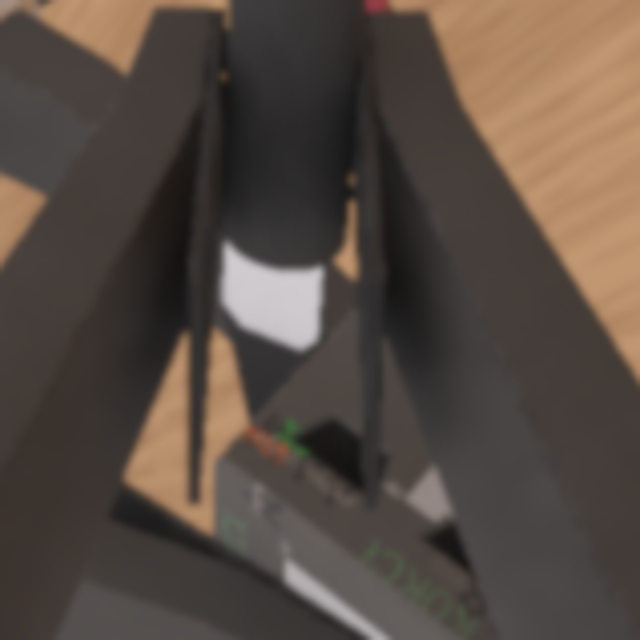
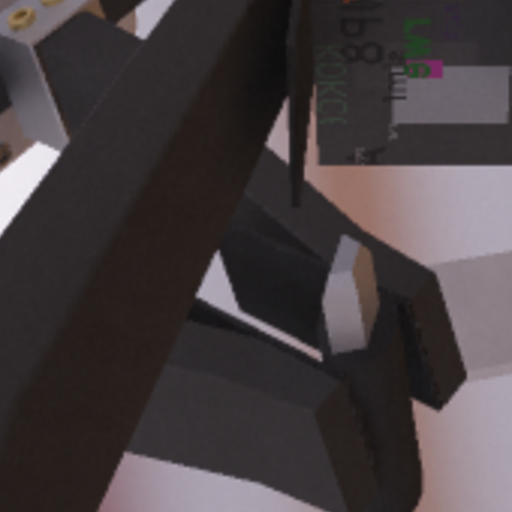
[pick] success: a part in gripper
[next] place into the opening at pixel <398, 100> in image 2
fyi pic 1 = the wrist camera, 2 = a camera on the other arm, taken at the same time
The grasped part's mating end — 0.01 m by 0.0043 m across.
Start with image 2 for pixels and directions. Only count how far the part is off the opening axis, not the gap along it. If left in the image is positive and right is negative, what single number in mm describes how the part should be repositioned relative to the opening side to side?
-7.2 mm
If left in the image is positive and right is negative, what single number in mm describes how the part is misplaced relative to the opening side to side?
+7.2 mm
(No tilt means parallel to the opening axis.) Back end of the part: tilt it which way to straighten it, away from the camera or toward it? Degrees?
Away from the camera, 3.0°
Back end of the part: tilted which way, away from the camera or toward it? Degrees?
Toward the camera, 3.0°
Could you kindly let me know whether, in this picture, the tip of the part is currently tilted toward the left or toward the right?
The tip is tilted toward the left.
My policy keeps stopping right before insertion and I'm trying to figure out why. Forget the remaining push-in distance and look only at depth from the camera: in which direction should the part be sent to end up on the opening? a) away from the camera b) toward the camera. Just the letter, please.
a
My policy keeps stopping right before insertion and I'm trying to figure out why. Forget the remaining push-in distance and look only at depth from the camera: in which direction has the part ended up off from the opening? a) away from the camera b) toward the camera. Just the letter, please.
b
